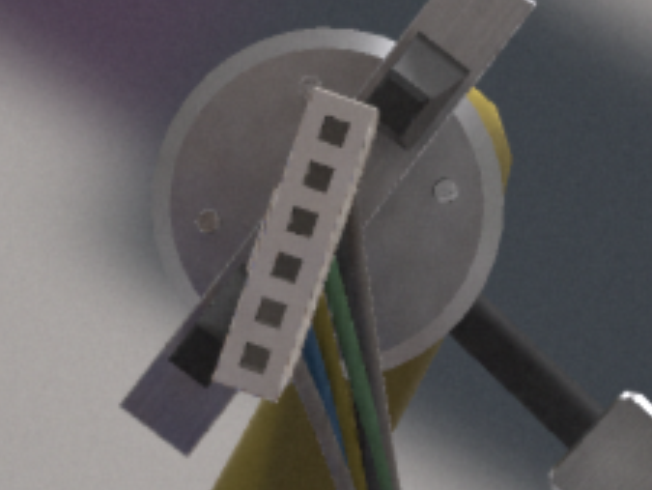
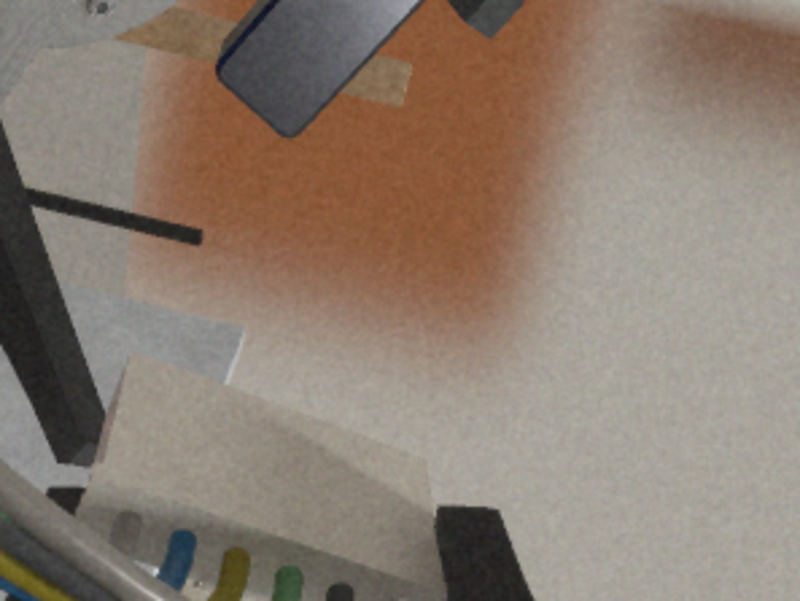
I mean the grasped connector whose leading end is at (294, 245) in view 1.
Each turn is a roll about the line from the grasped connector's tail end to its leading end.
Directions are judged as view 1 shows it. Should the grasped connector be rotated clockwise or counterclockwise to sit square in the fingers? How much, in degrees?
18 degrees clockwise
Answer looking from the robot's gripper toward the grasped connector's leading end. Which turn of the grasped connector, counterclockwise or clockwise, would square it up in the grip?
counterclockwise
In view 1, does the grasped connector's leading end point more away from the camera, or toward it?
toward
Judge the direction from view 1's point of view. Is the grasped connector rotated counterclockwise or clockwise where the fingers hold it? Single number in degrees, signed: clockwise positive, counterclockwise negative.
-18
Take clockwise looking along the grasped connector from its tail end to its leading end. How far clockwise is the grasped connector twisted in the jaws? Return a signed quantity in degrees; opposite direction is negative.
18
